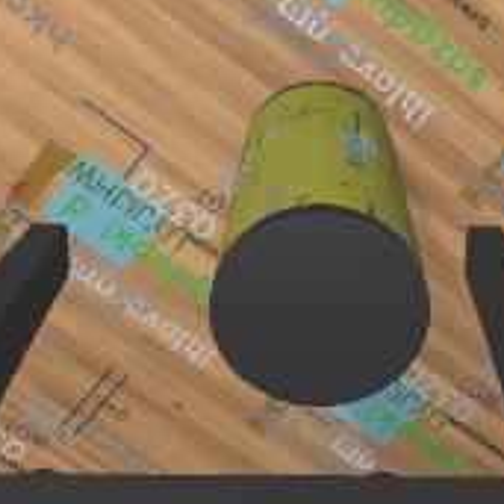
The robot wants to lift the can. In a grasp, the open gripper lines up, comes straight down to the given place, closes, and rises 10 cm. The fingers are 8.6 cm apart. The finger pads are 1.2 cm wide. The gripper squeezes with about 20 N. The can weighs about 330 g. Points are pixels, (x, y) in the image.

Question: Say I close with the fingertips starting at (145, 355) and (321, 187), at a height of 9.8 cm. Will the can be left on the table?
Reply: Yes
